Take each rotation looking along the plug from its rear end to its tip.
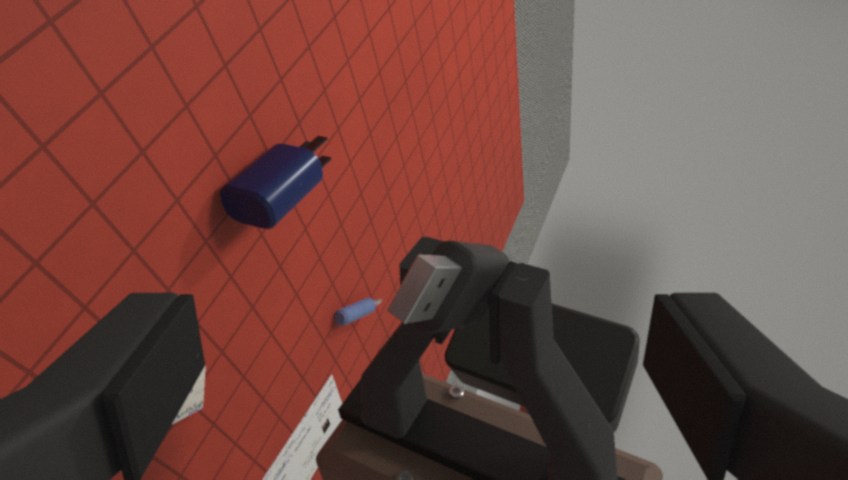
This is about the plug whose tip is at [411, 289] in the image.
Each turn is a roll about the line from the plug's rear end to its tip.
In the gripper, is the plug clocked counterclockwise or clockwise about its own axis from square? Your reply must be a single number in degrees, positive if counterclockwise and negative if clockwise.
+16.9
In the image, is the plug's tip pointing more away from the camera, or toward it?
Toward
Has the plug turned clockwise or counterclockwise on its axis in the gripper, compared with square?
Counterclockwise
